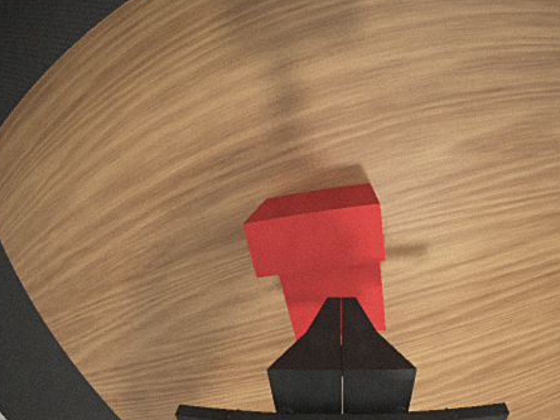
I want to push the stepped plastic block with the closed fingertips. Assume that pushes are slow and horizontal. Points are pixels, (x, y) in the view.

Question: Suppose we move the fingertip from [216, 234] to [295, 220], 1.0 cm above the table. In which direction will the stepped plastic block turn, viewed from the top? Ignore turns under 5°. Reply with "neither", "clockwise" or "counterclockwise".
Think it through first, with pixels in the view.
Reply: In the view, it goes mostly right.
The center of mass is at [324, 251]. Projected to the push's height, it's at [324, 246].
The push's line passes above the center of mass.
Pushing right, above the center of mass, turns it clockwise.
Answer: clockwise
